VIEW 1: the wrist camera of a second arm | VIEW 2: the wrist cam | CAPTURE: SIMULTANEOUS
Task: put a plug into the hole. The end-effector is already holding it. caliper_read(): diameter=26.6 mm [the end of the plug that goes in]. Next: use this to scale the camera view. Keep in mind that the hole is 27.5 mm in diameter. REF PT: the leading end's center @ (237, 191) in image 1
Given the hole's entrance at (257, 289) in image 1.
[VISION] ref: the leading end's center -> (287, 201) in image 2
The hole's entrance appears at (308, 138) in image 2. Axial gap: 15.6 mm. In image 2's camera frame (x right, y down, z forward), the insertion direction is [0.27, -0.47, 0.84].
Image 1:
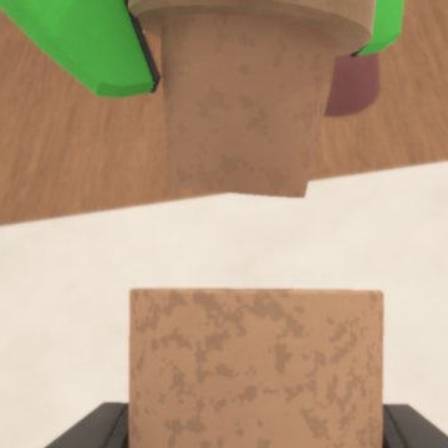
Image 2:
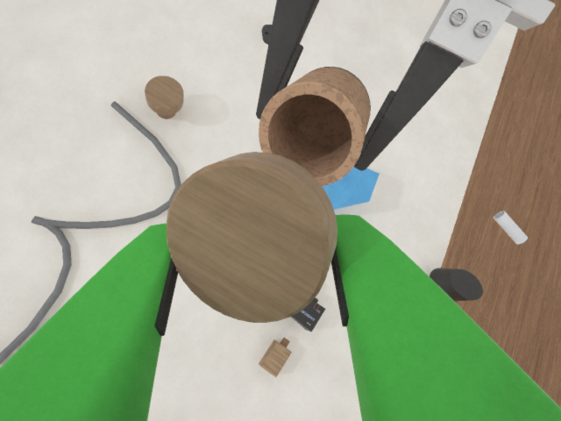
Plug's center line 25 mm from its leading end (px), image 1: (250, 27)
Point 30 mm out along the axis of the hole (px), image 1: (259, 70)
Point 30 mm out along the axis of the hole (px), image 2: (284, 173)
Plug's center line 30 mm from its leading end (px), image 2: (253, 236)
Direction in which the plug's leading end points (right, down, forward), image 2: [0.28, -0.30, 0.91]
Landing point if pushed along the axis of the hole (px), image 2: (298, 181)
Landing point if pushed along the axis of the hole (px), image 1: (236, 288)
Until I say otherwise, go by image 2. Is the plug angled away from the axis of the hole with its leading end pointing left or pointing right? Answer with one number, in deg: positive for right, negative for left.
0
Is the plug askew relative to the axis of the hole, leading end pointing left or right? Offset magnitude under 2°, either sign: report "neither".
neither
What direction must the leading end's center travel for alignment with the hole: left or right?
Right
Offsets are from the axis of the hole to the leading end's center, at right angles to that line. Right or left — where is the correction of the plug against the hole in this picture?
Right
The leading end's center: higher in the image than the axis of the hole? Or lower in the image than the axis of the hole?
Lower
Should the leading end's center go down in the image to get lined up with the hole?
No
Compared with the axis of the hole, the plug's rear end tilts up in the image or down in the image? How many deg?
Up, 11°
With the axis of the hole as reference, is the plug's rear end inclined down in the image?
No
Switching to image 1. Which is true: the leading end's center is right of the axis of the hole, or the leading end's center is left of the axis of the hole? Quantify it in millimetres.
Left, 3.0 mm
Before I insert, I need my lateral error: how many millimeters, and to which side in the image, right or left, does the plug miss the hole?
3.0 mm, left
